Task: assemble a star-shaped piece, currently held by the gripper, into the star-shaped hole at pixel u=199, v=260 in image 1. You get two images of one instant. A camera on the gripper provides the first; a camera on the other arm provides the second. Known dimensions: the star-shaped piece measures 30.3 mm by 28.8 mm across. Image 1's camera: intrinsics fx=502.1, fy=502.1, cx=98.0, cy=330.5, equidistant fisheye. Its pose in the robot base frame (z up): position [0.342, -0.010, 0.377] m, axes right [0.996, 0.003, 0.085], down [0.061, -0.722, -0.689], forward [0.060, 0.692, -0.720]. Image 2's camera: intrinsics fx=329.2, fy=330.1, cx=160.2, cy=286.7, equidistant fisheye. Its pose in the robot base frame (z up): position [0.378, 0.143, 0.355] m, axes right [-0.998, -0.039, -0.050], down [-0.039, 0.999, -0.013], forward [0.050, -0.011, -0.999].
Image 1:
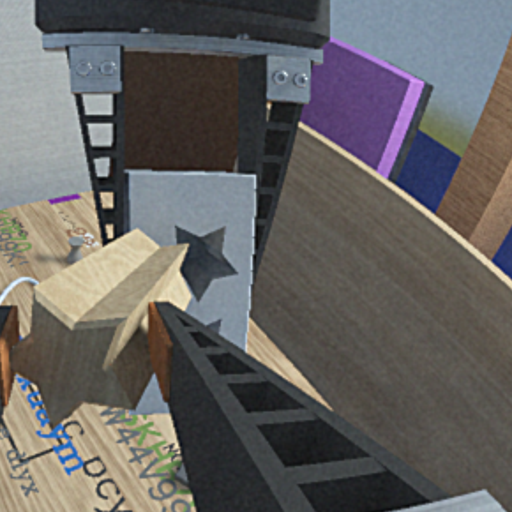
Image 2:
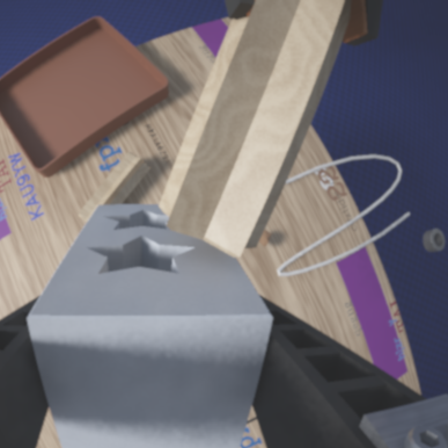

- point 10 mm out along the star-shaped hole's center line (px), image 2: (139, 217)
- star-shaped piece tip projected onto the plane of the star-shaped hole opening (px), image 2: (204, 251)
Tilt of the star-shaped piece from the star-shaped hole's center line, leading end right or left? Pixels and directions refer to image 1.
right
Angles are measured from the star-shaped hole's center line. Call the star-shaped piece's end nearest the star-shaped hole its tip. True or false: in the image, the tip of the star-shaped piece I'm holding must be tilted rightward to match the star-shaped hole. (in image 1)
False
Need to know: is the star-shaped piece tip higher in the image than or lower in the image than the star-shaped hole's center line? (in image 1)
lower
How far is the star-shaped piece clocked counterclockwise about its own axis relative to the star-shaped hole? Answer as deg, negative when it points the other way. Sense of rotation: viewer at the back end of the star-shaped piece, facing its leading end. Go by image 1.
-14
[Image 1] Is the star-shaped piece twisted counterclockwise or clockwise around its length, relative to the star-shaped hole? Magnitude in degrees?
clockwise, 14 degrees
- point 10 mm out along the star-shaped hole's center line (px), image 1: (206, 266)
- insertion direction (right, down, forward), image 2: [-0.01, 0.89, 0.45]
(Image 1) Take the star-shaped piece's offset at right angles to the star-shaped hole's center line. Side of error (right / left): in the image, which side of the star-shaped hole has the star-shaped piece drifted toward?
Left
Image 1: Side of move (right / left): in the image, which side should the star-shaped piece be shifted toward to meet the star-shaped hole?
Right
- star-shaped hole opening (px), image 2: (140, 253)
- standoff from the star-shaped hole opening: 5.1 mm
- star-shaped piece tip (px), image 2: (205, 233)
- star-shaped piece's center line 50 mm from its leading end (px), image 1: (117, 308)
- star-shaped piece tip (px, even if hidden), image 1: (154, 270)
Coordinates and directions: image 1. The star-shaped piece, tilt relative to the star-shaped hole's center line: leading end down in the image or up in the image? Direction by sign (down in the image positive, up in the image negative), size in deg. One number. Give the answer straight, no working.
0
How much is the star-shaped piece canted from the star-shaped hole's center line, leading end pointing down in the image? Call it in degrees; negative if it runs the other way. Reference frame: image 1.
0
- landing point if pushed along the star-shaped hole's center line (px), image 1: (152, 267)
